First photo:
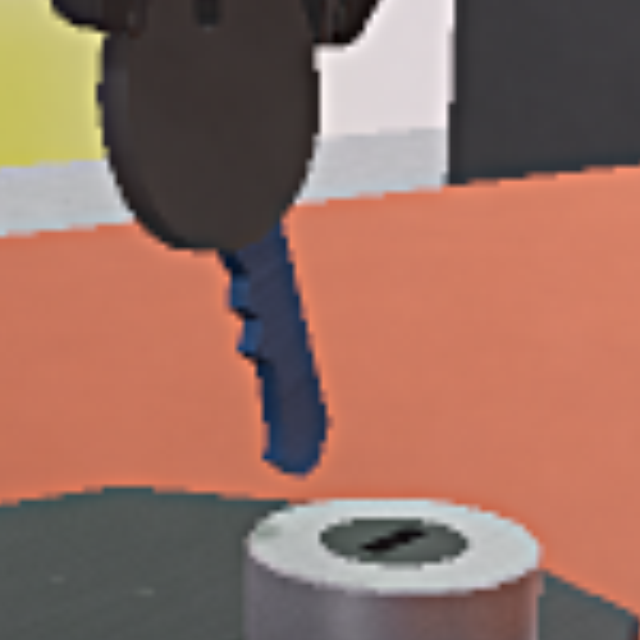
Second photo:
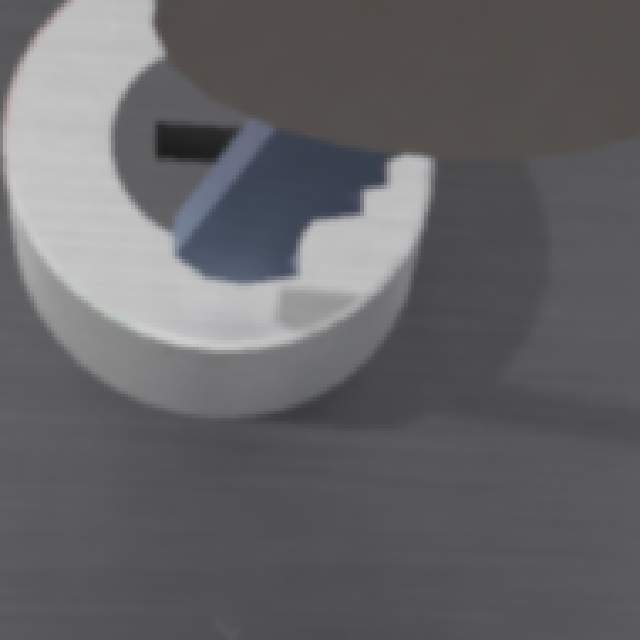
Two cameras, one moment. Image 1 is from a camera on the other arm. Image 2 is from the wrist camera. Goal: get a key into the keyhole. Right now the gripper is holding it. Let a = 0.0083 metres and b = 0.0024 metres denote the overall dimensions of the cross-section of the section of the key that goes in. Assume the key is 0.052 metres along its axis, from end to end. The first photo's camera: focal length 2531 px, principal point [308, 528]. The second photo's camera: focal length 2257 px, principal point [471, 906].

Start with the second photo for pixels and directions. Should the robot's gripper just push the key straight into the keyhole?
Not yet. Swing the key's tail end 15° left and 6° away from the camera, pivoting on its leading end. Shift the key 0.7 mm left and 10.6 mm away from the camera. Then guide it straight in.
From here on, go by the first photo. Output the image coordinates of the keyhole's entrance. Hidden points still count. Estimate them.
[394, 541]
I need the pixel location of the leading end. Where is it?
[302, 469]
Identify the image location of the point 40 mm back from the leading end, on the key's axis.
[209, 76]
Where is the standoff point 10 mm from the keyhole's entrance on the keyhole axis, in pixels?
[398, 440]
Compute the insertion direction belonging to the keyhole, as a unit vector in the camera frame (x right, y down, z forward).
[-0.03, 0.95, 0.31]
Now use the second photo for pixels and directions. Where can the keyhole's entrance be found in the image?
[220, 145]
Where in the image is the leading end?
[226, 263]
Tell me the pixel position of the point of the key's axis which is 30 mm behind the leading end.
[393, 73]
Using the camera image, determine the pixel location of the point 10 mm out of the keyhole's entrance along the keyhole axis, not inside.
[224, 63]
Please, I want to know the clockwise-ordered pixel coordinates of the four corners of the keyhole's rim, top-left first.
[154, 121], [287, 130], [286, 168], [153, 159]
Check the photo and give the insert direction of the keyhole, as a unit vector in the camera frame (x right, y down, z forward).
[-0.13, 0.17, 0.98]
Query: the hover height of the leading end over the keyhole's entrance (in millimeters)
5.1 mm
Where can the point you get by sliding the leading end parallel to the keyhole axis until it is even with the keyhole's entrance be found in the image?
[224, 298]
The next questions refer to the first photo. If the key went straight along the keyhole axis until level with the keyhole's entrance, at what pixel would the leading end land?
[300, 519]
